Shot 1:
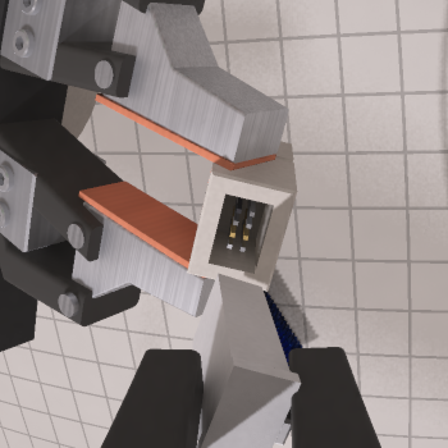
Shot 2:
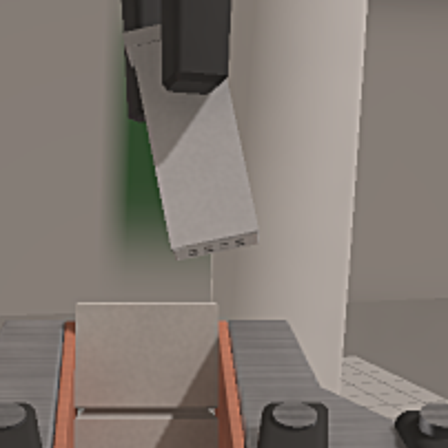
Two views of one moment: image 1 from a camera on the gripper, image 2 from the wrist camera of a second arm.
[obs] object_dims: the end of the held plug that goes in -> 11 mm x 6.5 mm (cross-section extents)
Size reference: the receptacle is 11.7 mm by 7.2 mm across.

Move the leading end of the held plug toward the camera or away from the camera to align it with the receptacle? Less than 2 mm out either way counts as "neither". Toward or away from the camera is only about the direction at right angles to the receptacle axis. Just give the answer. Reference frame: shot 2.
neither
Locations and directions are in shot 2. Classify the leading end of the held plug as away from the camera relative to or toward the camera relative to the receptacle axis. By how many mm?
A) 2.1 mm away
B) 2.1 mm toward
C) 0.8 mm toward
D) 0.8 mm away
D
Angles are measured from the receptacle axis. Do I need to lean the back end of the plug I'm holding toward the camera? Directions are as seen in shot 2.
Yes.
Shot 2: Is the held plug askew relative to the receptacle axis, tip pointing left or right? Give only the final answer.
Right
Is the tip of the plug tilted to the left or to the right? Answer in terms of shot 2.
The tip is tilted to the right.
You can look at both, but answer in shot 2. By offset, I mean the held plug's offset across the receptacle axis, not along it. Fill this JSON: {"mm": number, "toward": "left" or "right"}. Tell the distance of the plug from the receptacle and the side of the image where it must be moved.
{"mm": 8.9, "toward": "left"}
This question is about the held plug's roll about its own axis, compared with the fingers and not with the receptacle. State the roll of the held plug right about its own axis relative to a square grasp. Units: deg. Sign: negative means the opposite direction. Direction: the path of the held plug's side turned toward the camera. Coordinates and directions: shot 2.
-22
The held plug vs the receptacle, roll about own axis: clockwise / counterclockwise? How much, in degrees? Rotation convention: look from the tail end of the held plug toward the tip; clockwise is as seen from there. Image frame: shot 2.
7 deg clockwise
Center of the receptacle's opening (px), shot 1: (240, 235)
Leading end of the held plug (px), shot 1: (226, 313)
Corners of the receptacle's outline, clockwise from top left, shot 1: (225, 193), (274, 205), (254, 273), (208, 263)
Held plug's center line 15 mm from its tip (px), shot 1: (235, 361)
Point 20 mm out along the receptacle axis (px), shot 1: (234, 307)
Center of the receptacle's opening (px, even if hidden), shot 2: (145, 307)
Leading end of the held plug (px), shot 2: (216, 247)
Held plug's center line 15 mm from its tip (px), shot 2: (193, 135)
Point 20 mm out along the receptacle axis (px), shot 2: (145, 150)
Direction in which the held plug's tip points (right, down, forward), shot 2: [0.18, 0.97, -0.15]
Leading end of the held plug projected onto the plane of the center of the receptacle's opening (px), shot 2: (217, 307)
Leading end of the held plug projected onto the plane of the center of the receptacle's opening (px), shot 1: (229, 286)
